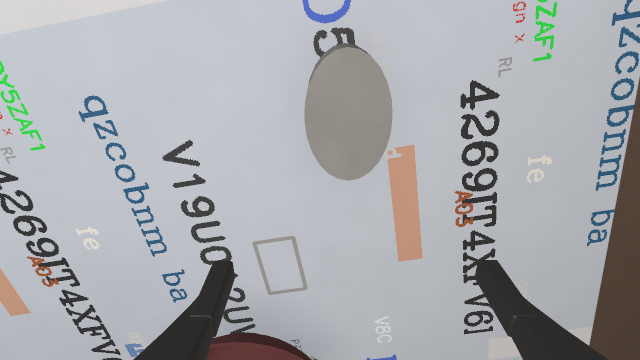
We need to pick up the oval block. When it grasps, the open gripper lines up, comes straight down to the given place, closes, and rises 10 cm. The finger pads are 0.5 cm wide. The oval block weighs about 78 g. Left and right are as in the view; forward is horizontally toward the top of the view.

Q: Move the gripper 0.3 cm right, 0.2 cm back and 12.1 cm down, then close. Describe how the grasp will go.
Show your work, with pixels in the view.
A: Open fingertips: (282, 145) and (404, 145)
Their height above the table: 2.0 cm
Way in: clear.
The fingers overlap it by 0.7 cm from their tips.
Width at the pads: 4.5 cm
Once gripped, the pads press on it about 15° from head-on.
Weight: about 78 g
Center of mass: (346, 113), 1.9 cm horizontally from the middle of where it's gripped
The pads can hold that.
Answer: It's held firmly, and lifts cleanly.

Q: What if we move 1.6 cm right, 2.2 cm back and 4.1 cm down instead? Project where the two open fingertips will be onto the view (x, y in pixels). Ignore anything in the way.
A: (296, 249) and (467, 248)
